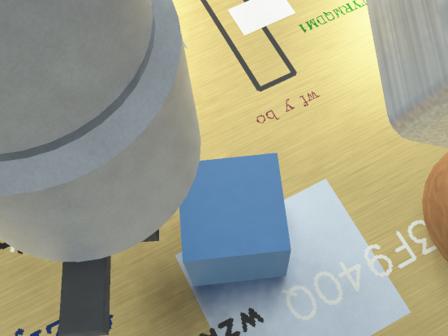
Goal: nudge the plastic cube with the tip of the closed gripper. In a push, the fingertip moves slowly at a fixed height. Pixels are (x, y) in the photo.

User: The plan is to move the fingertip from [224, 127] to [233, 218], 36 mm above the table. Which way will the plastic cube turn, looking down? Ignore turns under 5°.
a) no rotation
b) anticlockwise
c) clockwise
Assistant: a
